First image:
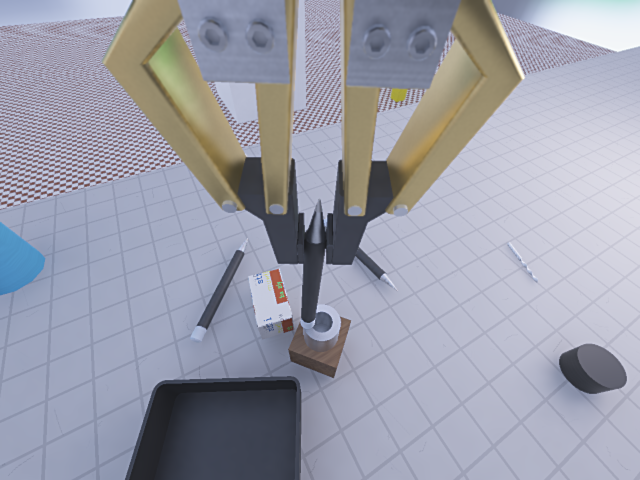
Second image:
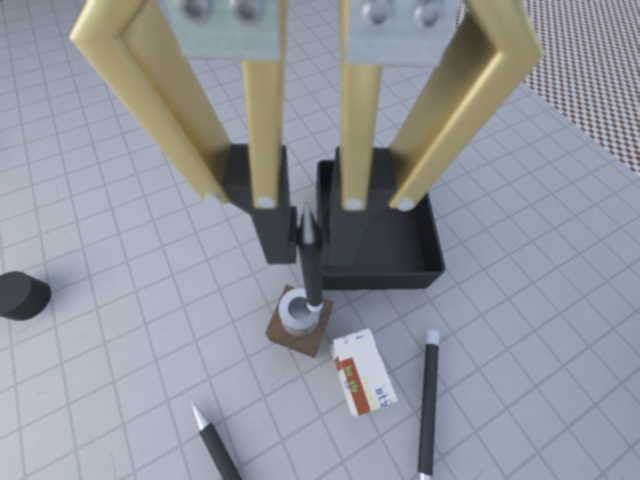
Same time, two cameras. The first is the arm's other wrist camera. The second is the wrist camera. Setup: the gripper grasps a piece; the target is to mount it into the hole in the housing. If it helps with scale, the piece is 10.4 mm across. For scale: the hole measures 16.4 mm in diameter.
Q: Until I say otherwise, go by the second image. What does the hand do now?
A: Tilt the piece's rear end 3° right, pivoting on its lower end. Move the piece 11 mm left. Then slide it straight in.
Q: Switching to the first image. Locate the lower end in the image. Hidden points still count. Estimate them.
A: (307,322)
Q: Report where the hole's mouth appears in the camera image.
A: (321,321)
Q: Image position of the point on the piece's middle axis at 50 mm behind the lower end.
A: (310,290)
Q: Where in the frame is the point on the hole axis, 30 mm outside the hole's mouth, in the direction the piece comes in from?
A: (323,304)
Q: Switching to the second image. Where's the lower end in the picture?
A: (315,304)
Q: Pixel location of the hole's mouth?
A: (299,308)
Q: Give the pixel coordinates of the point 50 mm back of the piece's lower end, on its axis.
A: (312,279)
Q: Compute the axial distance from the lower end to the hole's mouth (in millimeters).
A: 3 mm
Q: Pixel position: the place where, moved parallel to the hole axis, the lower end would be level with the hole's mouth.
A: (315,305)
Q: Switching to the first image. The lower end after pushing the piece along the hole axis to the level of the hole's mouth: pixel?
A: (307,324)
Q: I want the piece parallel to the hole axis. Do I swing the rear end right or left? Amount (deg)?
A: left, 3°
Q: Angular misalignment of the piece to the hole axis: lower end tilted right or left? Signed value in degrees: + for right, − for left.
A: -3
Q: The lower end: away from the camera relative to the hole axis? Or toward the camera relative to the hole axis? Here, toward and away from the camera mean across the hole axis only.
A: toward
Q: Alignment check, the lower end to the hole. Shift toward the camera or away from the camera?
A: away
